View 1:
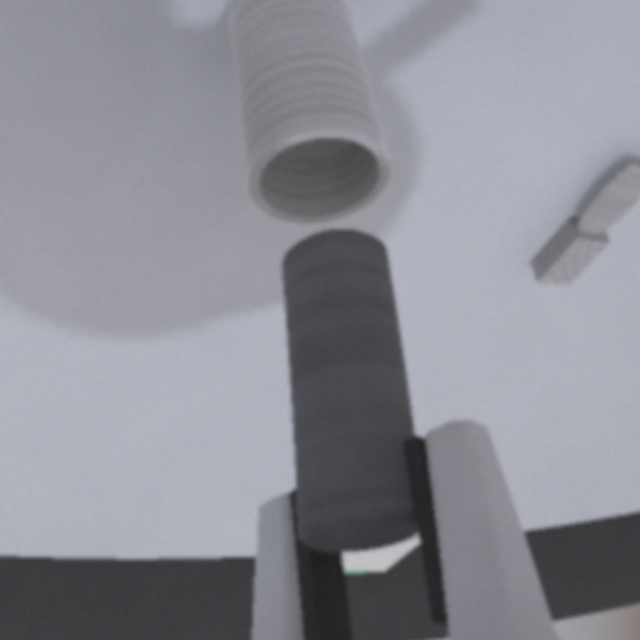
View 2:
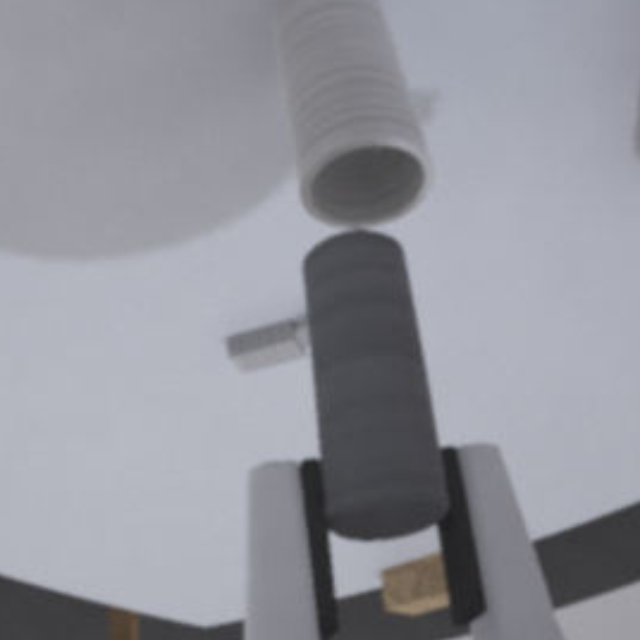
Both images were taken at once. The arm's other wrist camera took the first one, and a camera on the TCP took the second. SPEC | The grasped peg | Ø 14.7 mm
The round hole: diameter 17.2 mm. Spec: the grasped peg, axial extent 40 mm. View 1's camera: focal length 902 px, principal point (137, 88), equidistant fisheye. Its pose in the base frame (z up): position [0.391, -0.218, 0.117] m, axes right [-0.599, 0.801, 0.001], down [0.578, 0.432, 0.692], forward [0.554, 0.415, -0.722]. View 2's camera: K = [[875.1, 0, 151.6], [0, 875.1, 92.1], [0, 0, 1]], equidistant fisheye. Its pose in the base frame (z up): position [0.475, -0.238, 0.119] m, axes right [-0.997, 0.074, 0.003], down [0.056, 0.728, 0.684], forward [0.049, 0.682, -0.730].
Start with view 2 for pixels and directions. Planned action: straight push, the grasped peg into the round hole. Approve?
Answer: Not yet. Move the grasped peg 4.2 mm right and 3.6 mm toward the camera. Then slide it straight in.
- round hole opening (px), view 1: (319, 179)
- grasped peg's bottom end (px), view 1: (334, 256)
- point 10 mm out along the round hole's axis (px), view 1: (329, 237)
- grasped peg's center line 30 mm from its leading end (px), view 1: (356, 460)
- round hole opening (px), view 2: (367, 186)
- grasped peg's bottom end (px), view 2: (352, 258)
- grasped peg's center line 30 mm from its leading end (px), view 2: (379, 450)
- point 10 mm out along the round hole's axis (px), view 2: (379, 240)
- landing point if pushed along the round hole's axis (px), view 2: (343, 206)
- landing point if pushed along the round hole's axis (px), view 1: (325, 203)
